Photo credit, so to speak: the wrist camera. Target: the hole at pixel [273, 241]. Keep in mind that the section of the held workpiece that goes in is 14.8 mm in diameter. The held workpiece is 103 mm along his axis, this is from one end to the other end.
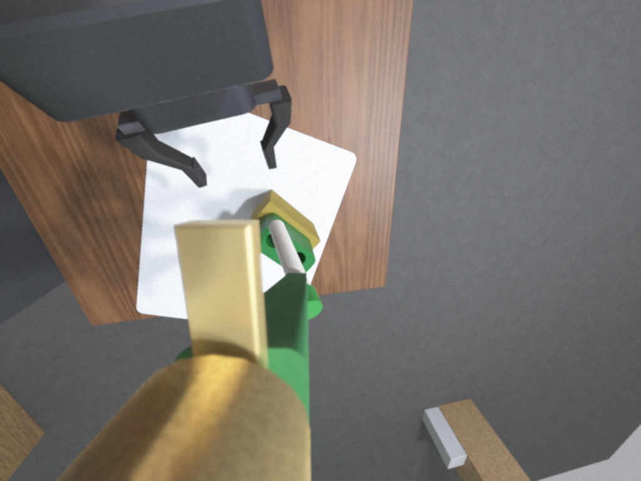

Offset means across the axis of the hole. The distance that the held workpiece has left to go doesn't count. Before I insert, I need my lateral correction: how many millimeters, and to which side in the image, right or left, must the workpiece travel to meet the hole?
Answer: 2.5 mm, left
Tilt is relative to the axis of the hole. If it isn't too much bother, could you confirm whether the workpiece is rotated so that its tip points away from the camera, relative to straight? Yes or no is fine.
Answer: No
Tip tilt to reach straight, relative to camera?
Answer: 10.7° away from the camera.
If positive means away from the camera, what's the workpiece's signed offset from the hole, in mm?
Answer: -25.3 mm
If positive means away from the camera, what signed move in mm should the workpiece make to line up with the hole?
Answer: +25.3 mm
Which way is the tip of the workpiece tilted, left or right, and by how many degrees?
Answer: Left, 12.5 degrees
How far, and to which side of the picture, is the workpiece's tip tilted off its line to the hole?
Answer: 12.5° to the left
